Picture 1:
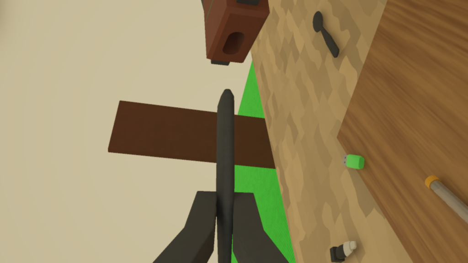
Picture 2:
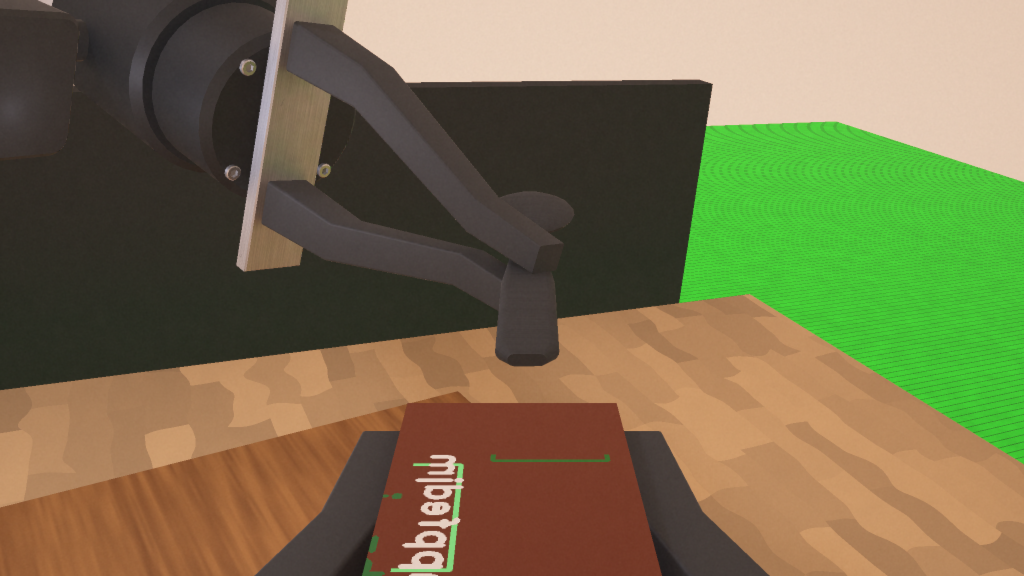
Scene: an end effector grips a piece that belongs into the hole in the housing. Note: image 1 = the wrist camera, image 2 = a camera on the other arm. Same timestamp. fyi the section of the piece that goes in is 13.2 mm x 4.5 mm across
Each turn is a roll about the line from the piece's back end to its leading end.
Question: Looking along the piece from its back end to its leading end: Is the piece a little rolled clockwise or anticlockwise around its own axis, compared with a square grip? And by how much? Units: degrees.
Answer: clockwise, 16 degrees
